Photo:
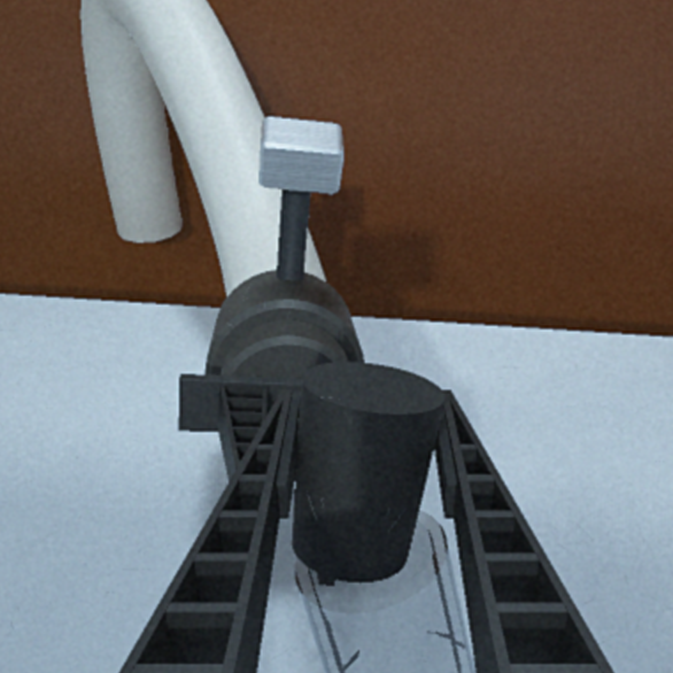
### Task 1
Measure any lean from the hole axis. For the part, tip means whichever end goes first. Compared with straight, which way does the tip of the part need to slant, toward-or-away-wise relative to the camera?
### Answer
Away from the camera
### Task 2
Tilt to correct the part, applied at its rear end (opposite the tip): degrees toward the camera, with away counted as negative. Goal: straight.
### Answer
2°
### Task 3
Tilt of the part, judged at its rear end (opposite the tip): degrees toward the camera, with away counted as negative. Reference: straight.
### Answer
-2°
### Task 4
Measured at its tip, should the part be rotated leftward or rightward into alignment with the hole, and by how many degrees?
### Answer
Rightward, 21°
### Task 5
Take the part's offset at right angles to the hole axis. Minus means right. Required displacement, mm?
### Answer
-4.1 mm
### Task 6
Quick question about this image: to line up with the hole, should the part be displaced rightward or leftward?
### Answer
It should be displaced rightward.
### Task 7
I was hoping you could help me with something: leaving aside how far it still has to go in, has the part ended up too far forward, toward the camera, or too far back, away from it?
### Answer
forward
